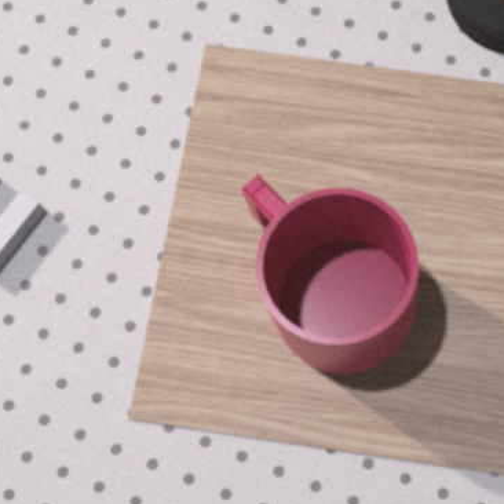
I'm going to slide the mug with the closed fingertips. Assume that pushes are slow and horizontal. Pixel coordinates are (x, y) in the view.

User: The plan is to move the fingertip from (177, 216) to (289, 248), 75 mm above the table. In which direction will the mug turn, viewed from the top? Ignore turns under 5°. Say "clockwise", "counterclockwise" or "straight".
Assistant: straight
